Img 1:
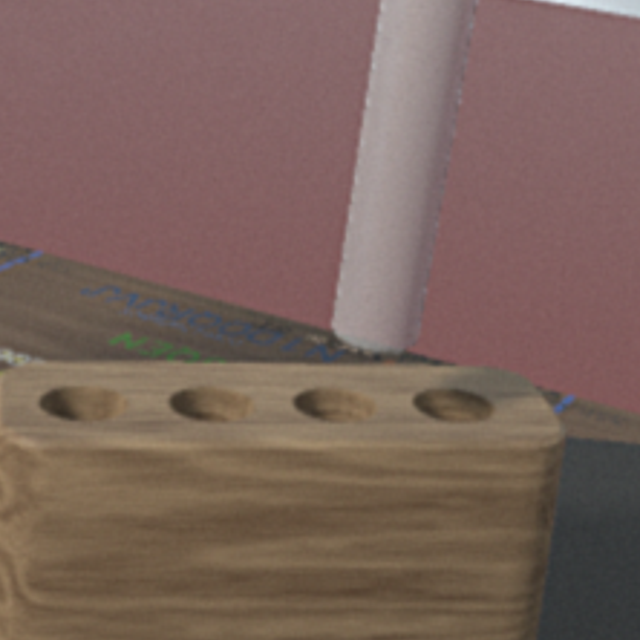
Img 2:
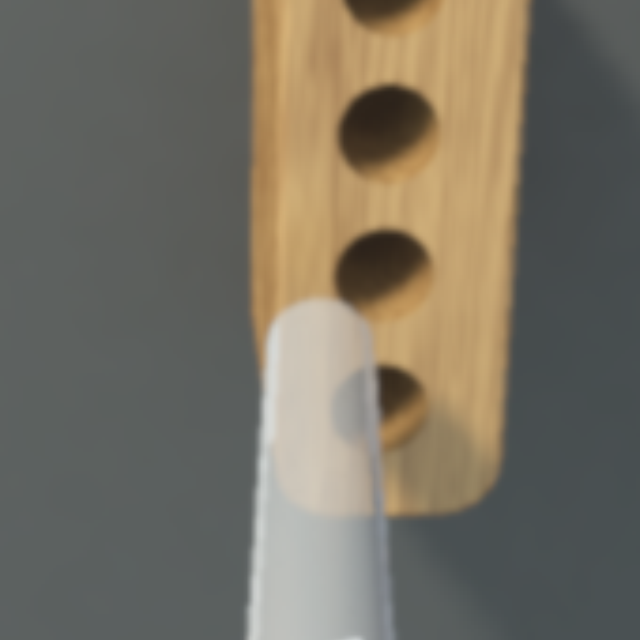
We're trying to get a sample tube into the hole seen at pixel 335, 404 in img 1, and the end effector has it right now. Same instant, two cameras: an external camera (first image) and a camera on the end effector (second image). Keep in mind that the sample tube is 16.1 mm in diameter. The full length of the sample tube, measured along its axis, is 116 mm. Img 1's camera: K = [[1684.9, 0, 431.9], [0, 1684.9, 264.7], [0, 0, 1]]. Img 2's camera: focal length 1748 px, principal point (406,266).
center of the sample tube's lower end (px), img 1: (374,335)
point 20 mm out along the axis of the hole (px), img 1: (344,309)
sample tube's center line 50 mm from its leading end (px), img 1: (416,80)
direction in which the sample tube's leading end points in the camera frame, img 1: [-0.16, 0.91, 0.39]
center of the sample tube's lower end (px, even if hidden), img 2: (320,344)
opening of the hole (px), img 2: (384,275)
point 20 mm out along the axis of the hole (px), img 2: (400,322)
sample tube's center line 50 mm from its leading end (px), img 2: (320,511)
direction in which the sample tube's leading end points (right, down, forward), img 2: [-0.05, -0.38, 0.92]
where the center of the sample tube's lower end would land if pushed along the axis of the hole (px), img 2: (309,296)
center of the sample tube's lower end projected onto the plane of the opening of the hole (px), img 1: (364,431)
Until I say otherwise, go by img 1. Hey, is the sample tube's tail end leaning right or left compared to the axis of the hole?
right
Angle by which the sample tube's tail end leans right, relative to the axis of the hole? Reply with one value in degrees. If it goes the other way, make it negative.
2.9
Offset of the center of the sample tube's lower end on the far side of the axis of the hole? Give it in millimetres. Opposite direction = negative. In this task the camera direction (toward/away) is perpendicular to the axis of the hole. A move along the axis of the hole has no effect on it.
-11
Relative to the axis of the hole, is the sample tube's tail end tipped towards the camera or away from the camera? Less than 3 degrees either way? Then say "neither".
towards
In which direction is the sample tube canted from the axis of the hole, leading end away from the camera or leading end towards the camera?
away
